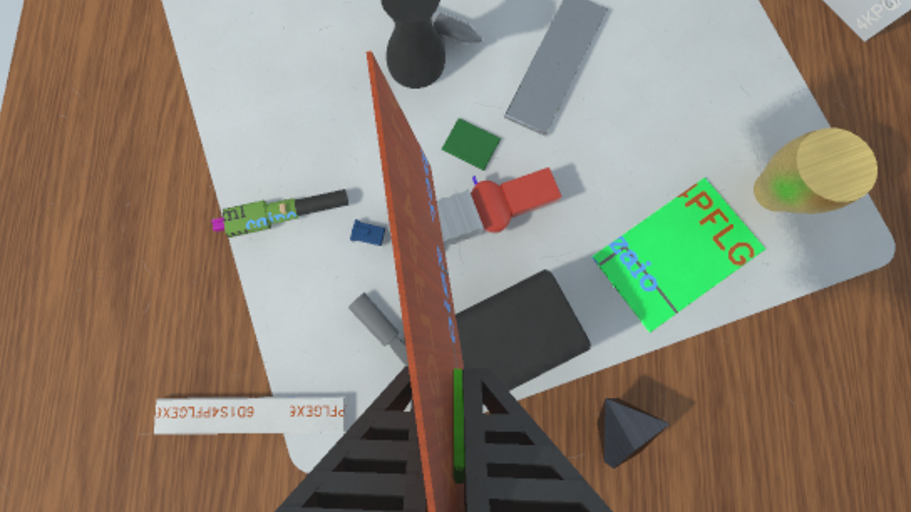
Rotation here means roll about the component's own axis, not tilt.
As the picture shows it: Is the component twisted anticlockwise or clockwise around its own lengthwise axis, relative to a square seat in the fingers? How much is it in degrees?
9° anticlockwise
